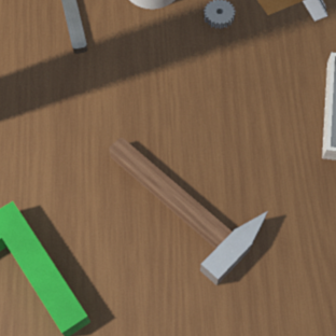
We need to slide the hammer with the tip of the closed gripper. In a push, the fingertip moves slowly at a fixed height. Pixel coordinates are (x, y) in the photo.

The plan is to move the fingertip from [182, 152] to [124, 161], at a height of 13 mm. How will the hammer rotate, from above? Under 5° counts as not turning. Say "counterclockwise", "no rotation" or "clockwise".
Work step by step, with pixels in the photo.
In the photo, it goes mostly left.
The center of mass is at [225, 244].
The push's line passes above the center of mass.
Pushing left, above the center of mass, turns it counterclockwise.
Answer: counterclockwise
